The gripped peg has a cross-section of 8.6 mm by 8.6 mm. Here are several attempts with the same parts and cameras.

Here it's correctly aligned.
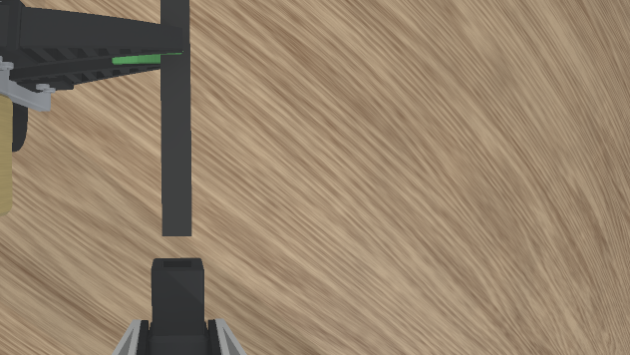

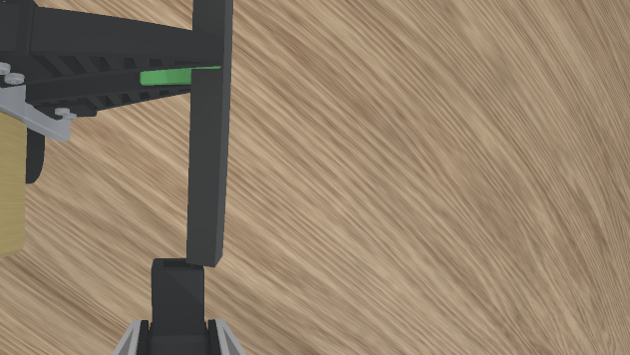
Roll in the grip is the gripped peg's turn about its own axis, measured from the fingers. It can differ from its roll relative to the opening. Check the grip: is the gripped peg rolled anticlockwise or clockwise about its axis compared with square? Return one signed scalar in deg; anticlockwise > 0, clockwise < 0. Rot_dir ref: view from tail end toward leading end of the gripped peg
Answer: -17
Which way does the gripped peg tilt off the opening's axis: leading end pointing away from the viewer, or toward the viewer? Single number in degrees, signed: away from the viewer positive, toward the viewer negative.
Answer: 12
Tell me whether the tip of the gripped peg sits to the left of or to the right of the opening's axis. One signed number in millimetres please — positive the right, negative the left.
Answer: 8.1
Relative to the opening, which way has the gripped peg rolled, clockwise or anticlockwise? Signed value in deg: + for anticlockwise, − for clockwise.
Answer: -21
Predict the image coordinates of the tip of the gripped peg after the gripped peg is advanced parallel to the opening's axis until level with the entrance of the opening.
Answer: (204, 265)
